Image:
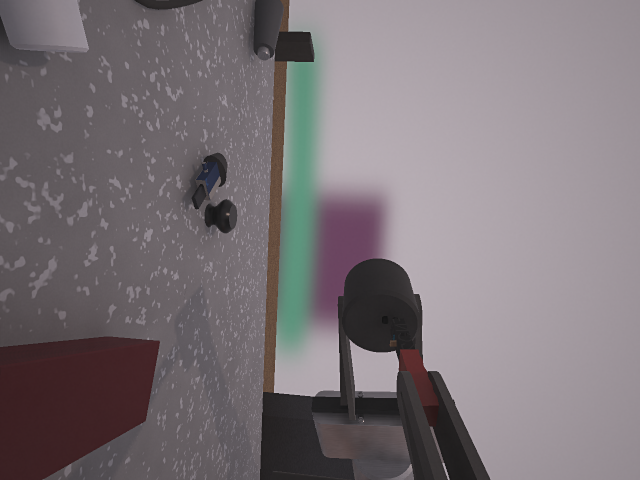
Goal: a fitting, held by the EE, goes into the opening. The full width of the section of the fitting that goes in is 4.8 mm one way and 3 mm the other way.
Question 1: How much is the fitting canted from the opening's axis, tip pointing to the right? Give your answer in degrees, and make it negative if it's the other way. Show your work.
Tip at (395, 320)
50 mm back along its center line: (422, 400)
If it were straight, that would be at (408, 400)
The difference has a component of 13.5 px to the right
At about 2.61 px/mm, that's 13.5 / 2.61 = 5.2 mm
Its rear end leans asin(5.2 / 50) = 6° that way, so its tip points to the left
So: -6
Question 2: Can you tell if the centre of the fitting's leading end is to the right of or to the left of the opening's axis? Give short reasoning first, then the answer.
Tip at (395, 320), opening at (385, 320)
Gap along the axis ≈ 0.3 mm
Pushed straight in, it lands at (395, 320)
Its miss has a component of 9.7 px to the right
Scale that way ≈ 1.89 px/mm
Offset = 9.7 / 1.89 = 5.1 mm
So: Right
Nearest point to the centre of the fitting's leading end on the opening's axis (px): (385, 320)
